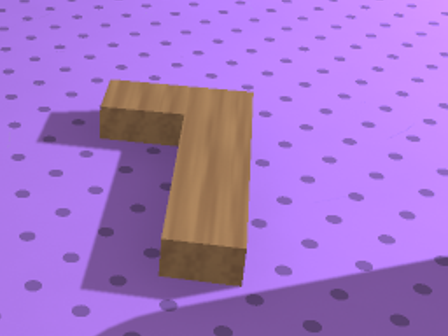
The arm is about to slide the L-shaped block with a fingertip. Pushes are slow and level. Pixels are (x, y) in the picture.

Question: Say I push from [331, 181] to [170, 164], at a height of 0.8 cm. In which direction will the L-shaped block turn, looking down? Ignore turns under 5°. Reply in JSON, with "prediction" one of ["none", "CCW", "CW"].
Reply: {"prediction": "CW"}
